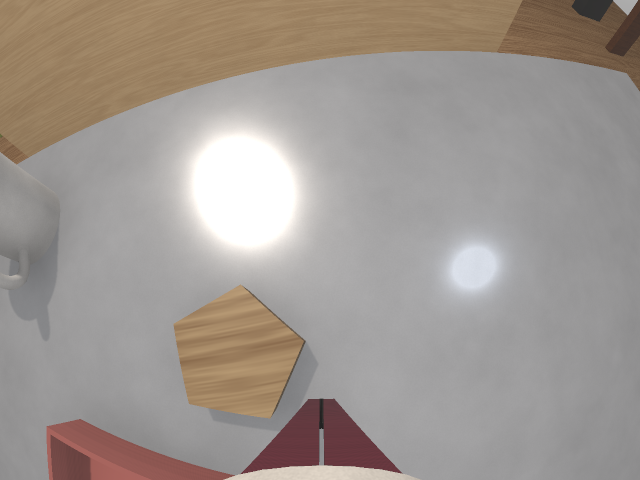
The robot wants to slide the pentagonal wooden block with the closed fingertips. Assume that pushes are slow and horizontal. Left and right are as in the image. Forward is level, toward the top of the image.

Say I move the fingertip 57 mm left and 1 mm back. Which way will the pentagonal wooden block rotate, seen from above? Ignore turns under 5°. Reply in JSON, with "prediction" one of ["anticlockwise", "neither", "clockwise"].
{"prediction": "clockwise"}

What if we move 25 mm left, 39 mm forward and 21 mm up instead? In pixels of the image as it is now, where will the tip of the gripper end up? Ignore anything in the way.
[268, 326]
